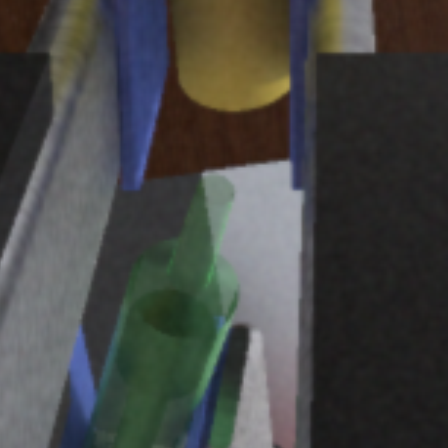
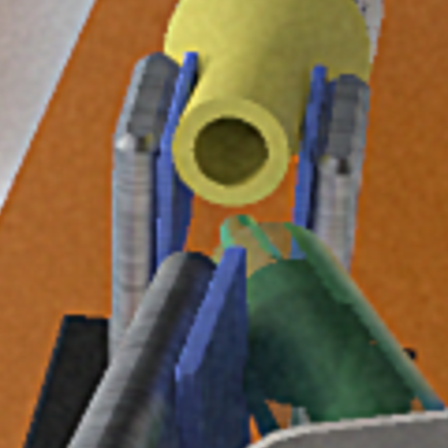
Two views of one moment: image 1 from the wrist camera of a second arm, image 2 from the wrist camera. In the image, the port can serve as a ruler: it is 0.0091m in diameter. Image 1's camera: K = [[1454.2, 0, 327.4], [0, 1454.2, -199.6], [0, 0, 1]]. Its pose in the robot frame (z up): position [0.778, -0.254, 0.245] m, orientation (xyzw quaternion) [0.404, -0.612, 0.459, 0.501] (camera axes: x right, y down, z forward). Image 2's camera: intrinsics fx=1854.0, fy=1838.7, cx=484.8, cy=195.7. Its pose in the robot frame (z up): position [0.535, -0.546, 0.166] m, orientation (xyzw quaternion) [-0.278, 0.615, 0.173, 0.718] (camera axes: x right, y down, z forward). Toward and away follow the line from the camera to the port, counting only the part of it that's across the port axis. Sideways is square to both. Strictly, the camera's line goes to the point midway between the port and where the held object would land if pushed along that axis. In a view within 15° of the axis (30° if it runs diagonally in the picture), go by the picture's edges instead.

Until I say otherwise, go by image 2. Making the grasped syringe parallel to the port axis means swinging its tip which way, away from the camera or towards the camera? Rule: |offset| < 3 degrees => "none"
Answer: Towards
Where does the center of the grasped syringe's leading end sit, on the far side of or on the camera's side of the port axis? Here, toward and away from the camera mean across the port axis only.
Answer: Far side
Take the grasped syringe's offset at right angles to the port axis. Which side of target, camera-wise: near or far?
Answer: Far.
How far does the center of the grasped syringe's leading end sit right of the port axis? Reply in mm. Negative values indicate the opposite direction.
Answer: +4.2
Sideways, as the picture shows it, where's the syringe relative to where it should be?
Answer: Too far right
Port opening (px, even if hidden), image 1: (238, 69)
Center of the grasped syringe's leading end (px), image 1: (216, 189)
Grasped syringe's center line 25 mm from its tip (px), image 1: (180, 300)
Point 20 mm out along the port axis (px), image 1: (248, 191)
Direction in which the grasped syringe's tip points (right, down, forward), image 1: [0.24, -0.75, -0.62]
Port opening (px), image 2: (230, 152)
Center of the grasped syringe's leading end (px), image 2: (239, 233)
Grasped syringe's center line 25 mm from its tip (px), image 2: (277, 297)
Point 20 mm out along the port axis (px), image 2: (206, 213)
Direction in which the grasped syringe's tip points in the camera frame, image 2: [-0.28, -0.24, 0.93]
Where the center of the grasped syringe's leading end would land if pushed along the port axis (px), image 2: (256, 183)
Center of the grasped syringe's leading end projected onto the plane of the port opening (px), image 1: (207, 91)
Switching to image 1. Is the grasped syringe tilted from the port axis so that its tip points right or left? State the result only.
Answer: Right
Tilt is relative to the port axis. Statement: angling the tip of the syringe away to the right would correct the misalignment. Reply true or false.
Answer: false
